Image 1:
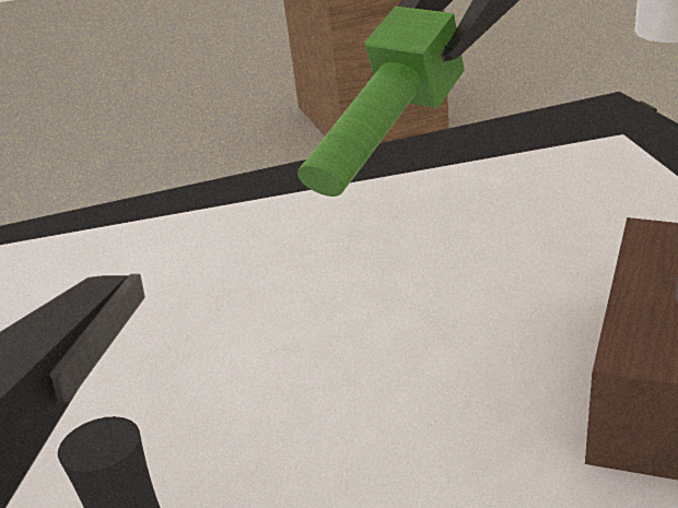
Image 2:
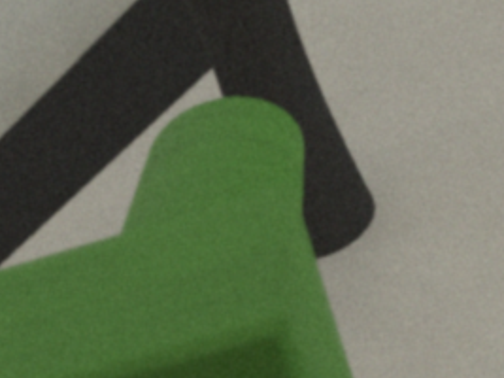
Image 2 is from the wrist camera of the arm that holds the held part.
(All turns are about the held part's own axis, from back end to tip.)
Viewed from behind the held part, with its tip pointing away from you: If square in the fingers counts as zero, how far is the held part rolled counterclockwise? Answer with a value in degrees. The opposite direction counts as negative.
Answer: 17.5
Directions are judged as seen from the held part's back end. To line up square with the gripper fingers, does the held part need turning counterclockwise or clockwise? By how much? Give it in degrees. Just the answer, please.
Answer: clockwise, 17.5°
